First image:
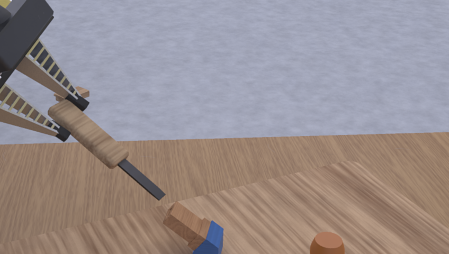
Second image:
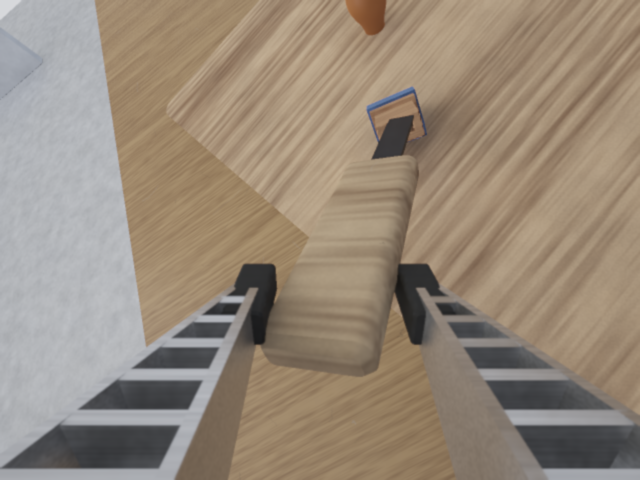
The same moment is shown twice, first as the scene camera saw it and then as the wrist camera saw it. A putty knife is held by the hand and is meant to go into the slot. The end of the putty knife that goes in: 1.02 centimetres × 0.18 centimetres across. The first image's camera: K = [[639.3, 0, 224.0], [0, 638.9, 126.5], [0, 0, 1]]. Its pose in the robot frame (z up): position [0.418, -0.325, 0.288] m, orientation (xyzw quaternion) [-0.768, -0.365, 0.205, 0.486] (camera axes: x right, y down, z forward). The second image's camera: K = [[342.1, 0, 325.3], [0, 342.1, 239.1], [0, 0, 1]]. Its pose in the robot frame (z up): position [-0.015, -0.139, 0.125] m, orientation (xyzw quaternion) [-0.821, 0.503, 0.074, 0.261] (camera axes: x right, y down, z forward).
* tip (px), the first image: (162, 197)
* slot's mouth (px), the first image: (169, 211)
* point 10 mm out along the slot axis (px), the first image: (159, 204)
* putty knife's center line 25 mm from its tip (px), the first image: (139, 177)
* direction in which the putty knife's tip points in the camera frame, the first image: [0.76, 0.64, -0.10]
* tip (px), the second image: (401, 117)
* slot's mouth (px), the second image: (400, 131)
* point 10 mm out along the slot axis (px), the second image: (402, 136)
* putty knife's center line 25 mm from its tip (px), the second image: (392, 143)
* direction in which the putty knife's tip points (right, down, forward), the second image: [0.30, -0.63, 0.71]
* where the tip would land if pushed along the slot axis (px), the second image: (399, 112)
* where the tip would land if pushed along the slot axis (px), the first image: (174, 206)
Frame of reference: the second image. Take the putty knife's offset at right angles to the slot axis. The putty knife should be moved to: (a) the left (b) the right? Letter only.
b
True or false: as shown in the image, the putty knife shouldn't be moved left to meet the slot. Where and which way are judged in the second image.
True
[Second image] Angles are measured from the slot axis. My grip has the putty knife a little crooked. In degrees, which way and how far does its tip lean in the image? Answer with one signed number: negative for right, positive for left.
-11°
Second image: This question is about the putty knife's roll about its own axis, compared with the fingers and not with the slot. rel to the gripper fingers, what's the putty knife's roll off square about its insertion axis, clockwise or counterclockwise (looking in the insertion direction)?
counterclockwise
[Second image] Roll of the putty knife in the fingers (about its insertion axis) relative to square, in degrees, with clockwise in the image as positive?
-17°
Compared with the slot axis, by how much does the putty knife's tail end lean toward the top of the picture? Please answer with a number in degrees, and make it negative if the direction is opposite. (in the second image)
-10
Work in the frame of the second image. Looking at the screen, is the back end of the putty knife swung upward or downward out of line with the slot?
downward
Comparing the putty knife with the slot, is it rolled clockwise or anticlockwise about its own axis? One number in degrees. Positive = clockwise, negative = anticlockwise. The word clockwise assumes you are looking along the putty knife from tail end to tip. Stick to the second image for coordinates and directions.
9
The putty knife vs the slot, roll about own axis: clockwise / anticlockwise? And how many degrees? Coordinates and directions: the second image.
clockwise, 9°
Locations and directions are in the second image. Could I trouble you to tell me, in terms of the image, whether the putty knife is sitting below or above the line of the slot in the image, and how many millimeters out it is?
Above, 8.5 mm
